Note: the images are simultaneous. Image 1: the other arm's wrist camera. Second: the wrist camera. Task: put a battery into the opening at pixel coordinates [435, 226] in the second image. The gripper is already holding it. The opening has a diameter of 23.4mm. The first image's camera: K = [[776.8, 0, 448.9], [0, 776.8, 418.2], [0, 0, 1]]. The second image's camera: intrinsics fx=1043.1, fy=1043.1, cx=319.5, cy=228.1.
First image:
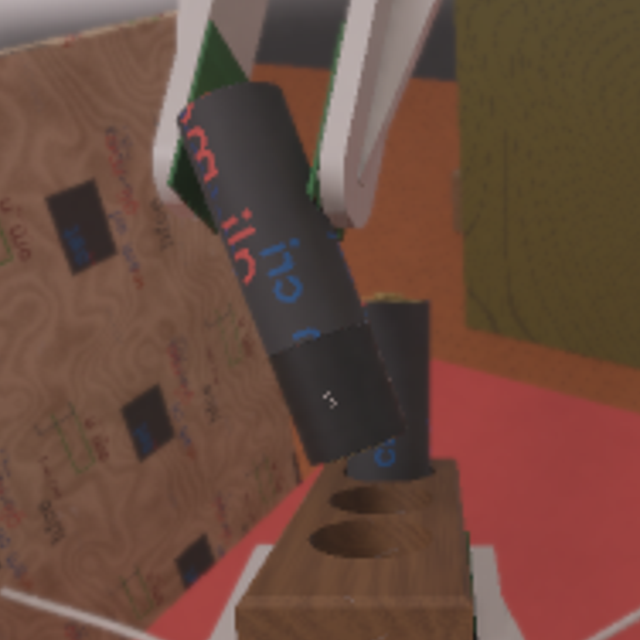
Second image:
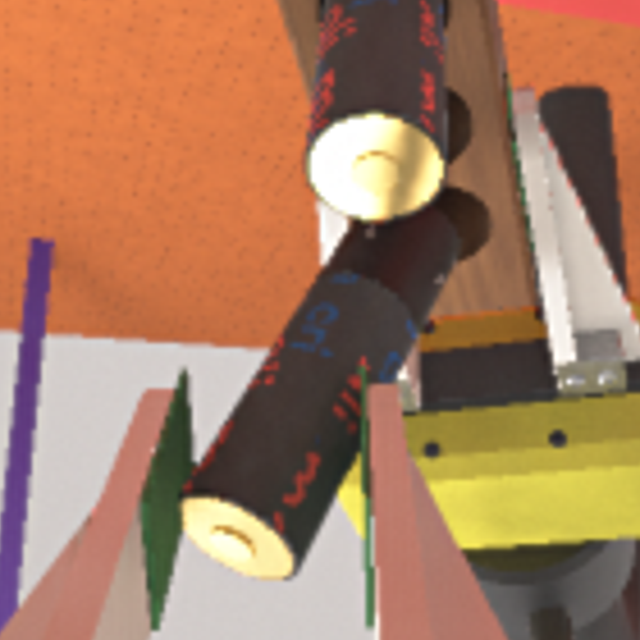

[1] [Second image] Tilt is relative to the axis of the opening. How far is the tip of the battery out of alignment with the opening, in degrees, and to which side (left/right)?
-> 21 degrees, right

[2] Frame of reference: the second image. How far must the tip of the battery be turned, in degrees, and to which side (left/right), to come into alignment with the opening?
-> 21 degrees, left

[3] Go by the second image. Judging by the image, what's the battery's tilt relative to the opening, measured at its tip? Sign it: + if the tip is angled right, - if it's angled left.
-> 21°

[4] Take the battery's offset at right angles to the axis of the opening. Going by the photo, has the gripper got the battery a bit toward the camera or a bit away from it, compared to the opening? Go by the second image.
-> A bit toward the camera, 11.5 mm.

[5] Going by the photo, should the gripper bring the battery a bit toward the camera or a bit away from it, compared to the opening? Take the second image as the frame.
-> A bit away from the camera, 11.5 mm.

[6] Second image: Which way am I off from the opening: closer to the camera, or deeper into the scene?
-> Closer to the camera.

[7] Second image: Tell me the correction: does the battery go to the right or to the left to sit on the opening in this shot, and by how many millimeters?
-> To the right, 5.4 millimeters
